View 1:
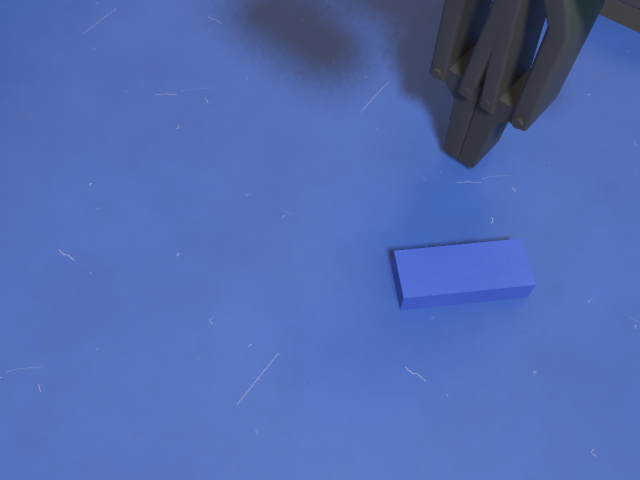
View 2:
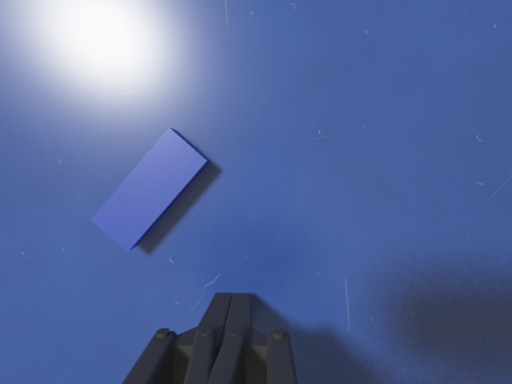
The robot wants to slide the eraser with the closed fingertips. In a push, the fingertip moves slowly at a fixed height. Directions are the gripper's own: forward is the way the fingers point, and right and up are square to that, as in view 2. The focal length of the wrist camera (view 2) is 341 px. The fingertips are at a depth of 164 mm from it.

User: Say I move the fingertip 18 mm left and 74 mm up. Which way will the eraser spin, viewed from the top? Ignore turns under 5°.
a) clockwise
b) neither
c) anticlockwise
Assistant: c

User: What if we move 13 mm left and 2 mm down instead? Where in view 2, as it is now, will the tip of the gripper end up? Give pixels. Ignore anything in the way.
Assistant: (206, 318)
